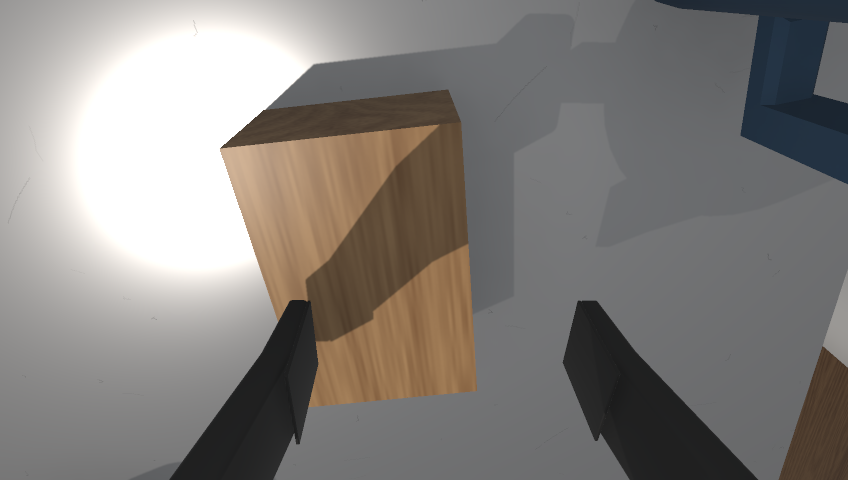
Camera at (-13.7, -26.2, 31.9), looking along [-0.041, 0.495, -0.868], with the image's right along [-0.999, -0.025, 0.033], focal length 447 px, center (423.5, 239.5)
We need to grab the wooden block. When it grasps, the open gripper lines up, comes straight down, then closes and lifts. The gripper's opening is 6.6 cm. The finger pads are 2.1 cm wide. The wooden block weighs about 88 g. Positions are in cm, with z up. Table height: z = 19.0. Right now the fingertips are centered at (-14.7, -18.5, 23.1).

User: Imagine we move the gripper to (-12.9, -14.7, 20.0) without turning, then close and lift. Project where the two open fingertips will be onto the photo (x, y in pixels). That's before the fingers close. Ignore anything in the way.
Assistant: (290, 355) and (474, 354)

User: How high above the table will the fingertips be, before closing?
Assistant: 1.0 cm

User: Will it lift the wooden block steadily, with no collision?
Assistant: Yes.

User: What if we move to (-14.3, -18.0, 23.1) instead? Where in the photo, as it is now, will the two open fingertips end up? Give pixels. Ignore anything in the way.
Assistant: (302, 347) and (552, 346)

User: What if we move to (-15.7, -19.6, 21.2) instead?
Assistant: (359, 256) and (591, 257)
